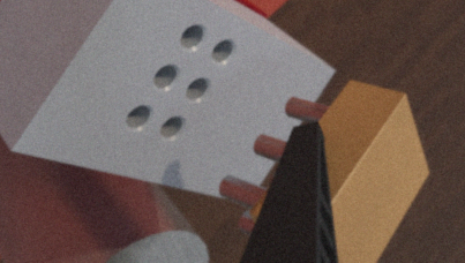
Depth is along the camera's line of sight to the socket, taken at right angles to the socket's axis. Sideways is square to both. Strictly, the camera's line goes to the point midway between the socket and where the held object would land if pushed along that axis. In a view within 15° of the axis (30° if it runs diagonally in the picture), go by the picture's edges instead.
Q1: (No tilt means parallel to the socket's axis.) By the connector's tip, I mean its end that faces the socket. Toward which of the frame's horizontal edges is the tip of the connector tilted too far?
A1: Toward the bottom edge
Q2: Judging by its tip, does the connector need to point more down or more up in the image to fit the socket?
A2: up
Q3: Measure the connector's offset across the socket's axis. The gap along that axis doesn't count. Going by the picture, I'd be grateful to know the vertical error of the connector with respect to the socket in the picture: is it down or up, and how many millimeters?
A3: Up, 0.8 mm
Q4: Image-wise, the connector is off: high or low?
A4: High
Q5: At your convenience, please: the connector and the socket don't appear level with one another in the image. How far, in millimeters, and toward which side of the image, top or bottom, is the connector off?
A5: Toward the top, 0.8 mm
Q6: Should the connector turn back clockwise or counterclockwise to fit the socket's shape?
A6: counterclockwise
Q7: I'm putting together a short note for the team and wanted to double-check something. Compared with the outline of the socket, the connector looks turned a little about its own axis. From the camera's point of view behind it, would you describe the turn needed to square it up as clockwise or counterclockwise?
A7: Counterclockwise
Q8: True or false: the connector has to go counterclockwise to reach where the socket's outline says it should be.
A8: True.
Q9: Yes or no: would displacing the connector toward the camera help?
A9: Yes
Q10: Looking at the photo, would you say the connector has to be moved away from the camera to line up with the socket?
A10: No
